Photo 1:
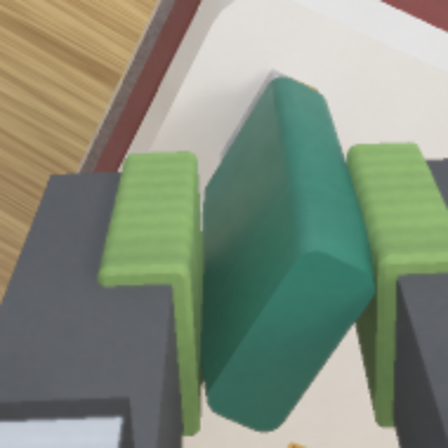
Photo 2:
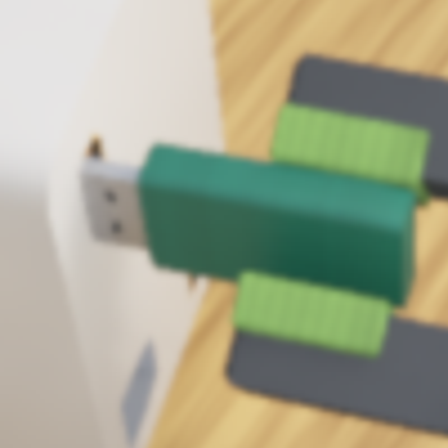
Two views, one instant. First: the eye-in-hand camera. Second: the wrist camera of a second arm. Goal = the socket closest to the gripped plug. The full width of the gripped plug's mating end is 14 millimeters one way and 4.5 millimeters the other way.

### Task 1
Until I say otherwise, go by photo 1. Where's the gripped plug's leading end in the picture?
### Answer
x=260, y=118
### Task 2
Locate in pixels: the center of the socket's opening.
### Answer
x=284, y=135
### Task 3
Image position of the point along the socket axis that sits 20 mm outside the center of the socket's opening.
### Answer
x=296, y=217
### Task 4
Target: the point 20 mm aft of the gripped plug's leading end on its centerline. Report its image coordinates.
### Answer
x=269, y=193
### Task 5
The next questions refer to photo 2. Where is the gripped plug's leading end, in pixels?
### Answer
x=89, y=194
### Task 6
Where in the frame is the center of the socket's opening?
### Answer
x=97, y=175
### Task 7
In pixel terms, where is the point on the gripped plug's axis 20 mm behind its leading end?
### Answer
x=229, y=219
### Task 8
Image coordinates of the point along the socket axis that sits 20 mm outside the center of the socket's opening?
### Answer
x=236, y=203
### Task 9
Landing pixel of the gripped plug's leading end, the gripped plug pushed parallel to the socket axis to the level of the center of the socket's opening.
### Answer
x=87, y=194
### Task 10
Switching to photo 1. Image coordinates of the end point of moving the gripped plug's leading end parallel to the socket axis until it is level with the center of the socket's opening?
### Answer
x=260, y=117
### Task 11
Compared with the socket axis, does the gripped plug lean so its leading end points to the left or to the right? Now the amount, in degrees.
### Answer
1° left
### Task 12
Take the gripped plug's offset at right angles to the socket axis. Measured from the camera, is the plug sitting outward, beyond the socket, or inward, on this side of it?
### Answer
Inward
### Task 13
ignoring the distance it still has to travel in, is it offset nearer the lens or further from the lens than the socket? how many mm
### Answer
nearer the lens, 3.1 mm
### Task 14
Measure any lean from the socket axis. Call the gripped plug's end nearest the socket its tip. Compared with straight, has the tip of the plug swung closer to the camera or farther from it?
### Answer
farther
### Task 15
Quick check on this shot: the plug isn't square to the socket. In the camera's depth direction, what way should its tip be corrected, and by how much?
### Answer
Toward the camera, 2°
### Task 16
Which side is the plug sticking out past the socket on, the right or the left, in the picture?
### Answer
left
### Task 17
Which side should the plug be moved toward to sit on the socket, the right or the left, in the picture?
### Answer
right
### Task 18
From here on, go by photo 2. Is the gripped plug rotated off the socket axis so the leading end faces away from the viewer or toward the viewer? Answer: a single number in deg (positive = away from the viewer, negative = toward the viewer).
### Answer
+1
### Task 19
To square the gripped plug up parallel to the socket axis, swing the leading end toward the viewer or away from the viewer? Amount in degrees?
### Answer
1° toward
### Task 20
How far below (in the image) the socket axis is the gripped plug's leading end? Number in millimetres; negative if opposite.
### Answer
+2.7
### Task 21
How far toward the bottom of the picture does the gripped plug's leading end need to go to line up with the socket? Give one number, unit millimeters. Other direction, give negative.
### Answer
-2.7
